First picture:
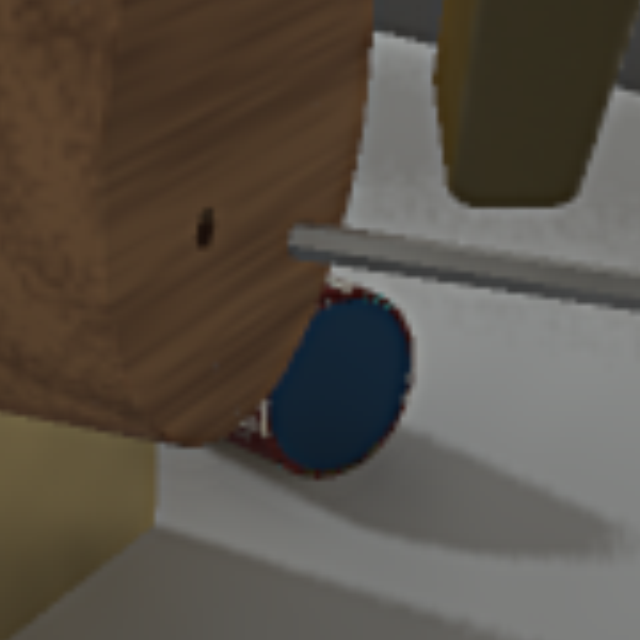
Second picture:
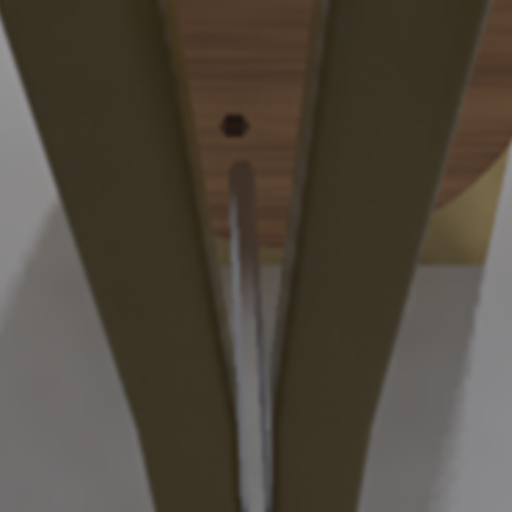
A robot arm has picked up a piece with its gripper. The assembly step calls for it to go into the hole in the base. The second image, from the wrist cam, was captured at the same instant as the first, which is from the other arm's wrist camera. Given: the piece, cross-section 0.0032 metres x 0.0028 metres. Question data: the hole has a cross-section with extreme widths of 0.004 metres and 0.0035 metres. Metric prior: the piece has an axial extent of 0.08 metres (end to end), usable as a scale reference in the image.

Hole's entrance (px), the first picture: [205, 229]
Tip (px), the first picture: [293, 239]
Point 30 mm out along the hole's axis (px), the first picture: [563, 285]
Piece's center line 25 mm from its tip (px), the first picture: [598, 285]
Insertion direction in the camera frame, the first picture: [-0.89, -0.18, 0.42]
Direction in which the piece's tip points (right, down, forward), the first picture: [-0.90, -0.18, 0.40]
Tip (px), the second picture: [241, 168]
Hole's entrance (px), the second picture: [234, 126]
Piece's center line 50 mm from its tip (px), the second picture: [256, 507]
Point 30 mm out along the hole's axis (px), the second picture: [236, 310]
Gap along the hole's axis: 7.3 mm
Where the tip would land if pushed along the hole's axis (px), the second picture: [240, 126]
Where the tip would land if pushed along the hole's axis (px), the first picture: [209, 226]
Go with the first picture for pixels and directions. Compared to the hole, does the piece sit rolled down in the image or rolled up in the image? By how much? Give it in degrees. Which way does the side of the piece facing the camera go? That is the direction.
Unclear from this view: somewhere between 17° up and 13° down. A closer look or another angle would help.
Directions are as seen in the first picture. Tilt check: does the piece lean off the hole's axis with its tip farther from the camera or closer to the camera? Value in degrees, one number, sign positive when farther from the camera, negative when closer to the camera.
-1
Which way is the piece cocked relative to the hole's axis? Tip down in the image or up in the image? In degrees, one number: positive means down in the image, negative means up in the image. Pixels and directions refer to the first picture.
0
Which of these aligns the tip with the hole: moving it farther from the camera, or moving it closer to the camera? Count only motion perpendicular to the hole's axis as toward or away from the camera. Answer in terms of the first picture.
Closer
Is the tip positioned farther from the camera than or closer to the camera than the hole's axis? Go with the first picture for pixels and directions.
Farther
